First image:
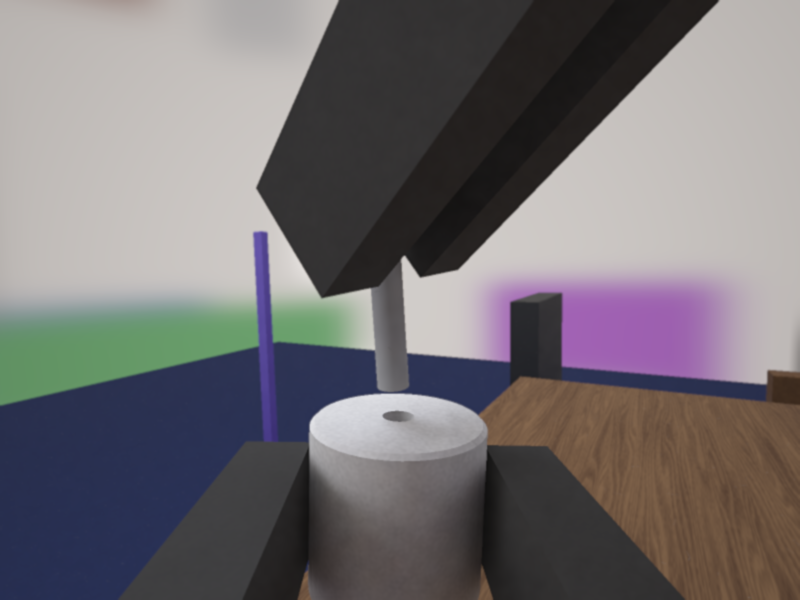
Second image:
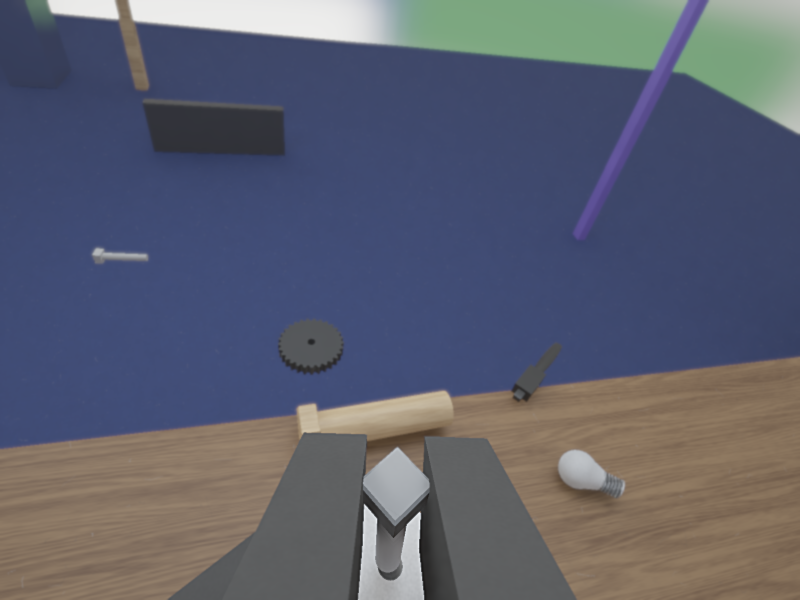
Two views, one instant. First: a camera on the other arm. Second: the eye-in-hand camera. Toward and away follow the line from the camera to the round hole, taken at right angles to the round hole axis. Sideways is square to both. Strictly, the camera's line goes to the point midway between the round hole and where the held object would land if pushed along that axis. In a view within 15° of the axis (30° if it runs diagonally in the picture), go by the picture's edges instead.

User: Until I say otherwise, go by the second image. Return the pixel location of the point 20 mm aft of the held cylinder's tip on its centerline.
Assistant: (391, 529)
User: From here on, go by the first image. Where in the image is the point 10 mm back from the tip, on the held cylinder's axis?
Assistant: (390, 336)
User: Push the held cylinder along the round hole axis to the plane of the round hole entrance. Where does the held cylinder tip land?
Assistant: (392, 417)
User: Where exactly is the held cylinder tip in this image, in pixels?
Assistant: (393, 385)
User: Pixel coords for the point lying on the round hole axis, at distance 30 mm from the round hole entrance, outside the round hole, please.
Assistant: (402, 263)
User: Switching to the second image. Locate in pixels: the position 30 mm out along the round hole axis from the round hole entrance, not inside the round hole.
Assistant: (414, 525)
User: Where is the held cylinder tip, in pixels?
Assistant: (387, 558)
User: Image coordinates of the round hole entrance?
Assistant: (390, 565)
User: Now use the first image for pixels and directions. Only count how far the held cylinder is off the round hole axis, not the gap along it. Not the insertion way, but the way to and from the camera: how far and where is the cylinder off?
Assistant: 1 mm too close to the camera
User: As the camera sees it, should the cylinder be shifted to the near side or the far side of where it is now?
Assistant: the far side
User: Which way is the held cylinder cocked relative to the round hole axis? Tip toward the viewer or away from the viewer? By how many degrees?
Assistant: 5° away
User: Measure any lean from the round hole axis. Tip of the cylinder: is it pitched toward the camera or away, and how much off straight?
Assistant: Away, 5°
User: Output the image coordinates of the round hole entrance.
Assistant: (398, 416)
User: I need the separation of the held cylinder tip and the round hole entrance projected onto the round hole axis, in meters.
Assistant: 0.006
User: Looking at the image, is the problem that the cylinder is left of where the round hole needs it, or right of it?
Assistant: It's left of it.
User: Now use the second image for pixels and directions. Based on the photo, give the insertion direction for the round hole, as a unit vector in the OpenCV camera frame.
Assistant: [-0.18, 0.69, 0.71]
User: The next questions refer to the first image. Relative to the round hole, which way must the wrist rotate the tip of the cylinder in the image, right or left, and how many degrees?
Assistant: Left, 5 degrees
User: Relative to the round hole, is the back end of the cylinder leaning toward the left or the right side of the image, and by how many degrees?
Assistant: Toward the left side, 5 degrees
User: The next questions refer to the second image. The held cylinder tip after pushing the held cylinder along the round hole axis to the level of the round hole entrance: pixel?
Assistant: (383, 565)
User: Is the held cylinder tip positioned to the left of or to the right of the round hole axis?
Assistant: left
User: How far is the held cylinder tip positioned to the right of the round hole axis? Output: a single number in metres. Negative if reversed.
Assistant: -0.001
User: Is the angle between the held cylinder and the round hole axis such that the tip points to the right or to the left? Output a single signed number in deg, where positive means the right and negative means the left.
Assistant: 6
